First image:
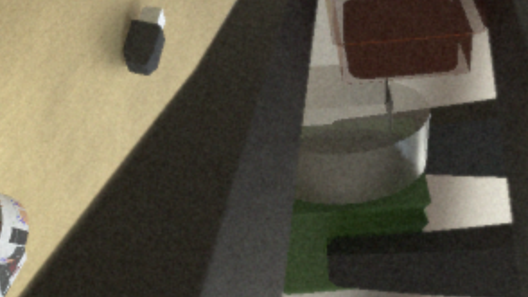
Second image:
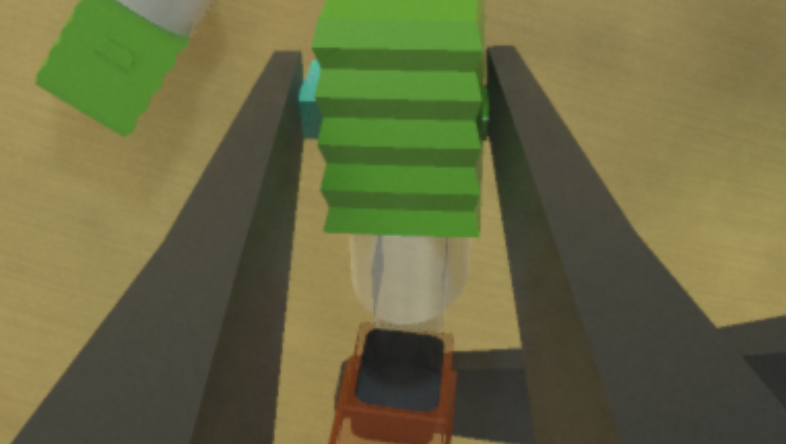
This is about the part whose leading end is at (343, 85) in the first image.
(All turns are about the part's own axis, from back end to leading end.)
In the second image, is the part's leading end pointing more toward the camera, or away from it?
Away

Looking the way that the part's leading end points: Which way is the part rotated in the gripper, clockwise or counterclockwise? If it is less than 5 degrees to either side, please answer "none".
Clockwise
